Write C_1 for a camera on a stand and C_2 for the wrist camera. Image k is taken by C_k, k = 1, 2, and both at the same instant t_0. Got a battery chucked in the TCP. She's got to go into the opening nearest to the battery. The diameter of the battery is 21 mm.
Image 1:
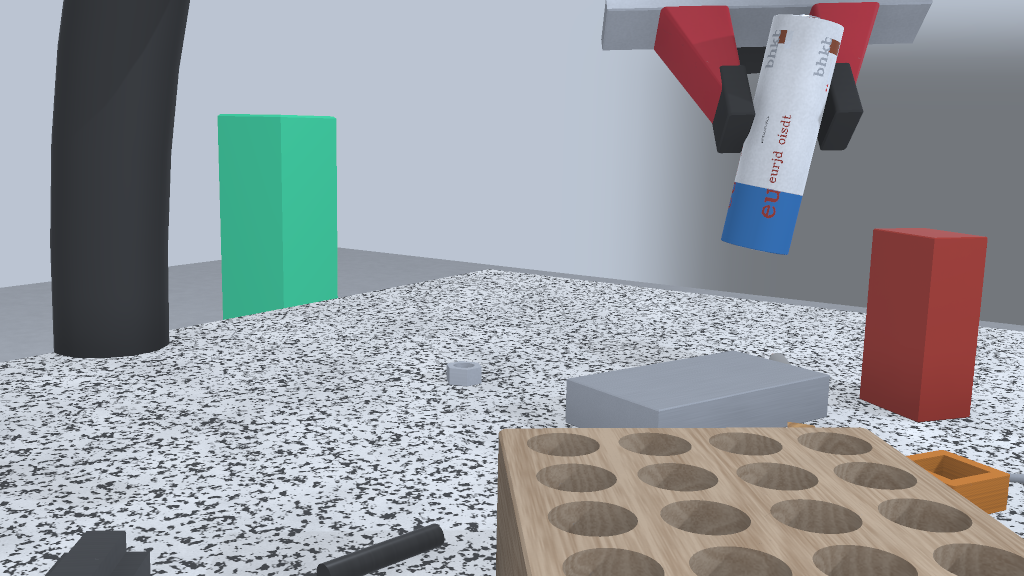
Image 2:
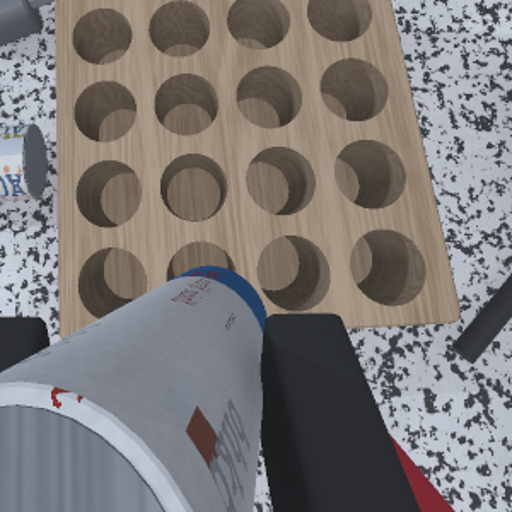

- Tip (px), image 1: (753,247)
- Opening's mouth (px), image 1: (745,443)
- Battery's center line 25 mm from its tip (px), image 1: (773,168)
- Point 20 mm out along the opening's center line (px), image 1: (749,383)
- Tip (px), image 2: (212,323)
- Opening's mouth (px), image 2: (201,278)
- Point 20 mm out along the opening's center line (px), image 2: (203,287)
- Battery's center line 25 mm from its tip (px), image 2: (188,360)
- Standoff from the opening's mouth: 6.35 cm
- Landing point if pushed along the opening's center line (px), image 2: (204,280)
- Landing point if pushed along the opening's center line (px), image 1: (741,442)

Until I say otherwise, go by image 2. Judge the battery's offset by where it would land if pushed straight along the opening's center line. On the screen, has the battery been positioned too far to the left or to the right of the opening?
It has been positioned too far to the right.

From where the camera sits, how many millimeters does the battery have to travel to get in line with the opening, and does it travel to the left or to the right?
1.0 mm, to the left

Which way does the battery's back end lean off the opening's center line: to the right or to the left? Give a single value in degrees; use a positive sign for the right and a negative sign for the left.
-10.1

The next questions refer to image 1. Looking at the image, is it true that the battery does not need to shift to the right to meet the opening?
No

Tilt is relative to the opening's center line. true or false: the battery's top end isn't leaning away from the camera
false

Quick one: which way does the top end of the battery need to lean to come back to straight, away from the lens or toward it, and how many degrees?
Toward the lens, 2.6°

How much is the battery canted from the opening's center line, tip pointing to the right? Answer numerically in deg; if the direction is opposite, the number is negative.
-9.8

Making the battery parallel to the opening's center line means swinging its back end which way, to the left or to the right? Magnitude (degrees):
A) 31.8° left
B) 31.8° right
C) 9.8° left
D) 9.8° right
C
